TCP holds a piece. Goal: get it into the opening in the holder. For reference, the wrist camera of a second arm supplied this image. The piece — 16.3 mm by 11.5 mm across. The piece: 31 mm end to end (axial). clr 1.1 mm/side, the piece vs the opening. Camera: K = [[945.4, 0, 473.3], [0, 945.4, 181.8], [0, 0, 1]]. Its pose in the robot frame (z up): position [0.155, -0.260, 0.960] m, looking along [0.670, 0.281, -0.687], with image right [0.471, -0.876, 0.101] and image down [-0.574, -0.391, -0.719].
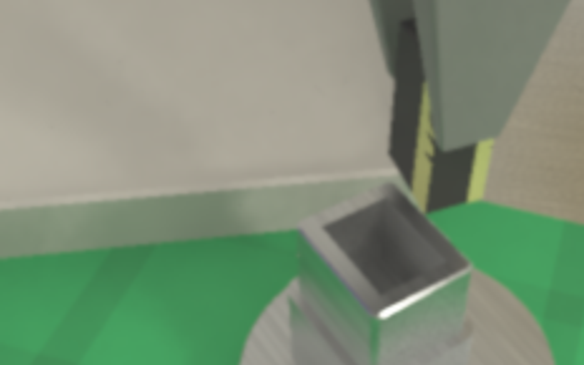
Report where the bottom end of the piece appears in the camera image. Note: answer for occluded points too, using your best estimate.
(434, 177)
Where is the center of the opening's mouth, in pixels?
(383, 243)
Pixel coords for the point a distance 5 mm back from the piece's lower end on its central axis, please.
(436, 158)
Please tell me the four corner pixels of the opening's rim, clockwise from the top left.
(321, 226), (386, 197), (447, 261), (380, 295)
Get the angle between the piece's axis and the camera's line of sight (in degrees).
44.8°
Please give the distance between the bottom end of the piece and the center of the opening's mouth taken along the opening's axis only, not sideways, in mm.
1.6 mm
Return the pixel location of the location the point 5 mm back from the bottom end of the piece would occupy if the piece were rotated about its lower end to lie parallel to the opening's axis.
(436, 157)
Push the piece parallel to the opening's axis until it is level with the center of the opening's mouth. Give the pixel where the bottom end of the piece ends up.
(433, 183)
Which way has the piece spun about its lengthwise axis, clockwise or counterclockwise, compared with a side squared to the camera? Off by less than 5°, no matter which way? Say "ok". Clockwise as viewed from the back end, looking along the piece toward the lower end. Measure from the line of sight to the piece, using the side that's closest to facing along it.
counterclockwise
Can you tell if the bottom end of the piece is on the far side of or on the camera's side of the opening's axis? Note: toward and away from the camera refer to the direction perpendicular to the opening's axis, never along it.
far side
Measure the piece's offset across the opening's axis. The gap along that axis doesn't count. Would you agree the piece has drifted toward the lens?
No
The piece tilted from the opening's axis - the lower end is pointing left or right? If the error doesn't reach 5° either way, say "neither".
neither
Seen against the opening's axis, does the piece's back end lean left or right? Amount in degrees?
right, 1.5°
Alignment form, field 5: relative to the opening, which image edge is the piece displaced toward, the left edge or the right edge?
Right edge
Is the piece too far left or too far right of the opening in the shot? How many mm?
Right, 8.0 mm
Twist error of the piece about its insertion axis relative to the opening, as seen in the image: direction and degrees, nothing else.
clockwise 11.2°
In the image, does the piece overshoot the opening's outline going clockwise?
Yes.
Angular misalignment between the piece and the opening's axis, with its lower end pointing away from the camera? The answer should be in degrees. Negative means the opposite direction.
+1.9
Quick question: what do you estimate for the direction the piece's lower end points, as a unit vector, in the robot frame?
[0.02, 0.04, -1.00]
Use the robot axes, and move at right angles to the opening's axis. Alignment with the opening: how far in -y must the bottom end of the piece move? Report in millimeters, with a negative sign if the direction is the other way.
+0.3
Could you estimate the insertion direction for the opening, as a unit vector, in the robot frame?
[0.00, 0.00, -1.00]
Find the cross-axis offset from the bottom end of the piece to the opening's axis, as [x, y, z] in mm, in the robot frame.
[-17.8, -0.3, 0.0]
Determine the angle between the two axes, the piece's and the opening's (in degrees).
2.4°
